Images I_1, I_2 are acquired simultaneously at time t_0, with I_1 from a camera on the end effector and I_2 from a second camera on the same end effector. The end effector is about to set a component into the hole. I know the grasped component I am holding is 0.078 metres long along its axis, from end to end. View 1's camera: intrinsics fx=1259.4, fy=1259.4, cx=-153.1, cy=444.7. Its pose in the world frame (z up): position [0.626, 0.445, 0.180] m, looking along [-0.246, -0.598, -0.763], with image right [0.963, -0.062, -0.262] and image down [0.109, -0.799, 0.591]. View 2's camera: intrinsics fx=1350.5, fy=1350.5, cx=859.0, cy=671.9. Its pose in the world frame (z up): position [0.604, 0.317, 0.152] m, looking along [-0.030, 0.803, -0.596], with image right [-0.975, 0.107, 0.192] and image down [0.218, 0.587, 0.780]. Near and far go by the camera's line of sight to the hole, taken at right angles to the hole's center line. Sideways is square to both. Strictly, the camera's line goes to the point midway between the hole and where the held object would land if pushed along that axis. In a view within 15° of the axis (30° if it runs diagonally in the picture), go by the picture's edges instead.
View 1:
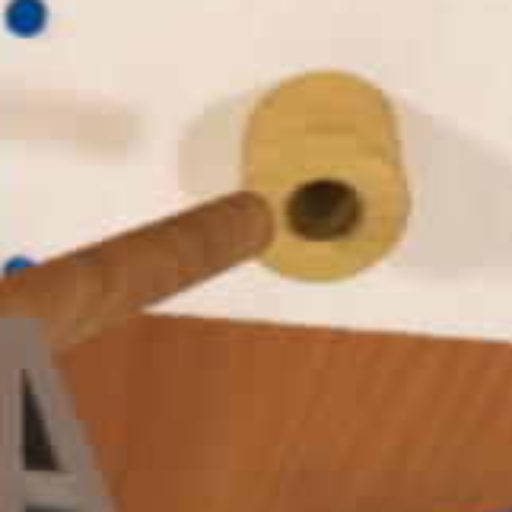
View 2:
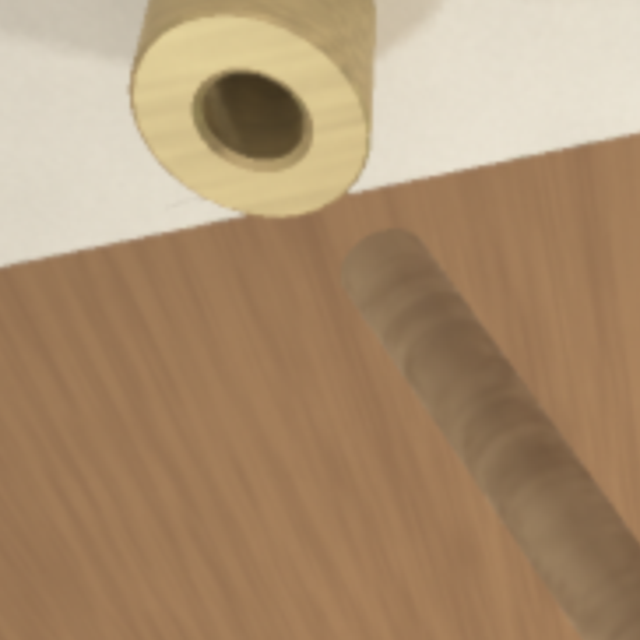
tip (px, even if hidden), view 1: (246, 224)
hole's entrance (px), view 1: (322, 214)
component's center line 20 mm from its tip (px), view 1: (163, 258)
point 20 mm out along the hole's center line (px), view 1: (327, 301)
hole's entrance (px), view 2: (253, 122)
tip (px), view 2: (379, 259)
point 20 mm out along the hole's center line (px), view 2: (233, 265)
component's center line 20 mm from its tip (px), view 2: (500, 431)
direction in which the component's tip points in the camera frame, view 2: [-0.57, -0.75, 0.32]
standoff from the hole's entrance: 15 mm
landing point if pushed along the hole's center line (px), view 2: (382, 158)
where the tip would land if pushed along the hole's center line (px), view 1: (248, 165)
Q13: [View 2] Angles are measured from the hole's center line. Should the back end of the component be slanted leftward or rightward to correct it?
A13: It should be slanted leftward.
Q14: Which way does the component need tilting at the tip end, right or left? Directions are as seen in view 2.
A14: Right
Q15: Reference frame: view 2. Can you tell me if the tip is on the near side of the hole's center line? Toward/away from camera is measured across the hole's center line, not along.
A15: no
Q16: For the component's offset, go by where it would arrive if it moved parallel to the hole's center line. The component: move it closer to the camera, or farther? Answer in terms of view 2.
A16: Closer
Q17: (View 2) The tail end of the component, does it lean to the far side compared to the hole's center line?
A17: yes
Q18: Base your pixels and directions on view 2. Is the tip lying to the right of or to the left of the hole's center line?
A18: right
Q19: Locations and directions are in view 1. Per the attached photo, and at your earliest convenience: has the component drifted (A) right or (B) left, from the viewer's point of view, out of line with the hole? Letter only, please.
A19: B
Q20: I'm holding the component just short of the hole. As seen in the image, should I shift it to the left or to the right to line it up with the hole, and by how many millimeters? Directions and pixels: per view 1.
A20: To the right, 8 mm
